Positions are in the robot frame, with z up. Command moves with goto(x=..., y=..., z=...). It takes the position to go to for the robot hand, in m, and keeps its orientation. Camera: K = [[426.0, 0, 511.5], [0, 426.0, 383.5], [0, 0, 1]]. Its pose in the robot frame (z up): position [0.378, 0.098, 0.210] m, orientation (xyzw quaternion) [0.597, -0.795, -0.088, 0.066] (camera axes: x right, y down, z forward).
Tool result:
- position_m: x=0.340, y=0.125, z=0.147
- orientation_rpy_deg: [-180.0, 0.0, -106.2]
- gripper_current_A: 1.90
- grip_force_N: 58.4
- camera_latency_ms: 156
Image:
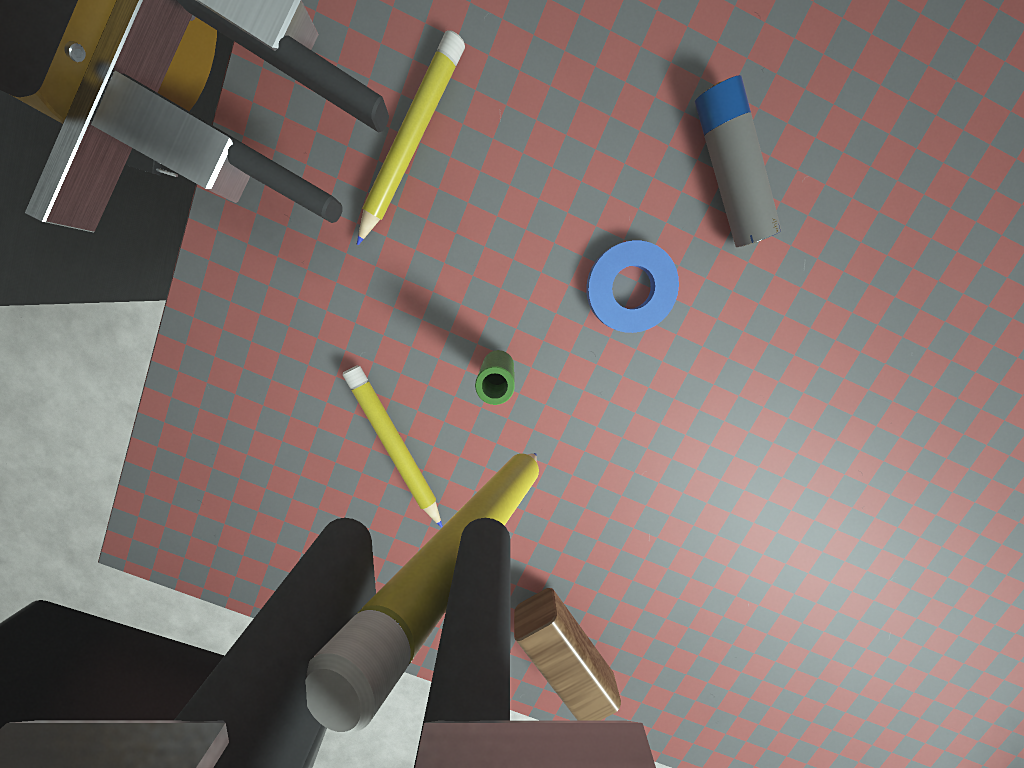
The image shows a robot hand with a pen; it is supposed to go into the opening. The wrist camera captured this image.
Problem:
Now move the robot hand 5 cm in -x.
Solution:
goto(x=0.290, y=0.125, z=0.147)
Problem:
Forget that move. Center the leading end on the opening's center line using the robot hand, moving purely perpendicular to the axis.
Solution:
goto(x=0.358, y=0.135, z=0.147)
